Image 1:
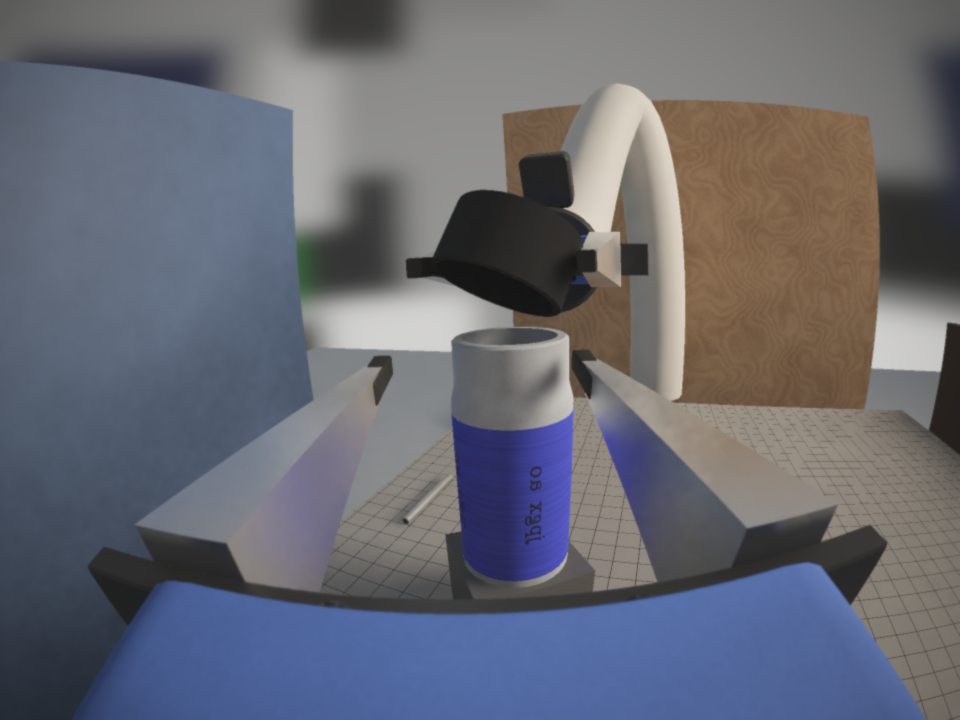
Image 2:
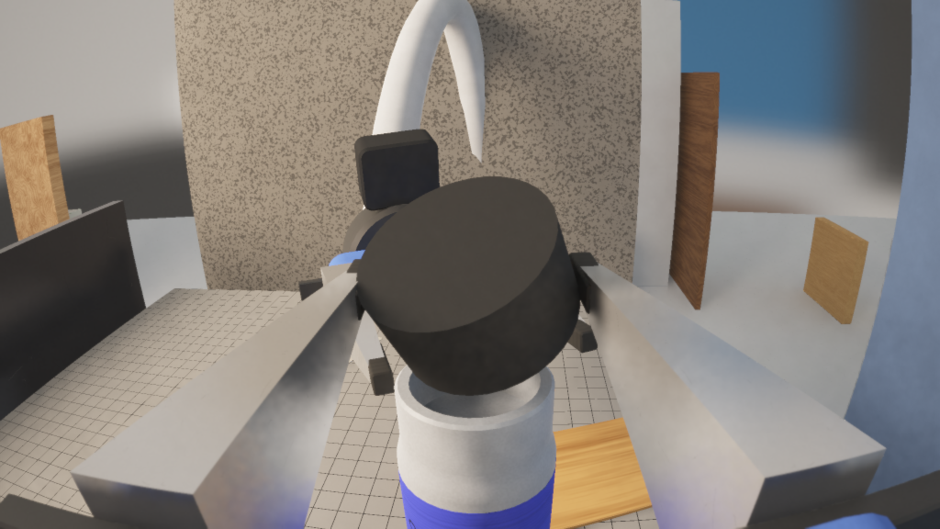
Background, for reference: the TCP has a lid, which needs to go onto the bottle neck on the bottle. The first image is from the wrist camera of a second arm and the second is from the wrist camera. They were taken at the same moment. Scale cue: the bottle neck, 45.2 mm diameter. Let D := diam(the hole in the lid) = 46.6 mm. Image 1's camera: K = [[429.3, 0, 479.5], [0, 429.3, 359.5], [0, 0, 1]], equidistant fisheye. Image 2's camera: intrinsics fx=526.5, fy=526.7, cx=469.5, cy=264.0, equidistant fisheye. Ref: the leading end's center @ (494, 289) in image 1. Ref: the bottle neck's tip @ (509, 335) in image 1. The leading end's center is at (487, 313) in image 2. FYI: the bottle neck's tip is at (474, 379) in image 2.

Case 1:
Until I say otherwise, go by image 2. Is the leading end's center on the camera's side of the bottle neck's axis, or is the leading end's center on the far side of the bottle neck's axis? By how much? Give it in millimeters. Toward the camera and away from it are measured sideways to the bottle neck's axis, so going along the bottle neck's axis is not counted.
far side, 4.1 mm

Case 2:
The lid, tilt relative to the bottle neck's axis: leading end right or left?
right

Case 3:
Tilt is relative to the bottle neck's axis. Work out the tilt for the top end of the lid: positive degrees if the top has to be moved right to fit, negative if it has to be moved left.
+18°

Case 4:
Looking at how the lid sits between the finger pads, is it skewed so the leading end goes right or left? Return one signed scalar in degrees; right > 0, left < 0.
+18

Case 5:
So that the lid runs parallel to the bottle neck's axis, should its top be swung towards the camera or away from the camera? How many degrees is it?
away, 24 degrees

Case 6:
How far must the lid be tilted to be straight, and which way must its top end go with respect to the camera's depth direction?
24 degrees, top end away from the camera
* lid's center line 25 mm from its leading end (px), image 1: (517, 231)
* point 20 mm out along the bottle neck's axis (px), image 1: (507, 283)
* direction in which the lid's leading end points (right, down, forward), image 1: [-0.37, 0.93, -0.08]
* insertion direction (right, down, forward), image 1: [0.05, 0.97, 0.23]
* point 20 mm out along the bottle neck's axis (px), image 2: (472, 314)
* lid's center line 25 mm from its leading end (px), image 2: (454, 250)
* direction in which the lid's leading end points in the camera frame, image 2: [0.34, 0.67, 0.66]
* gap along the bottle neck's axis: 18.3 mm
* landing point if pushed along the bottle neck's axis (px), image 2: (488, 371)
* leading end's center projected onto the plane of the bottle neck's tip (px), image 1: (496, 337)

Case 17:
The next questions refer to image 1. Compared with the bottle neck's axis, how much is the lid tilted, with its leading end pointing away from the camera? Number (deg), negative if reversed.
-19
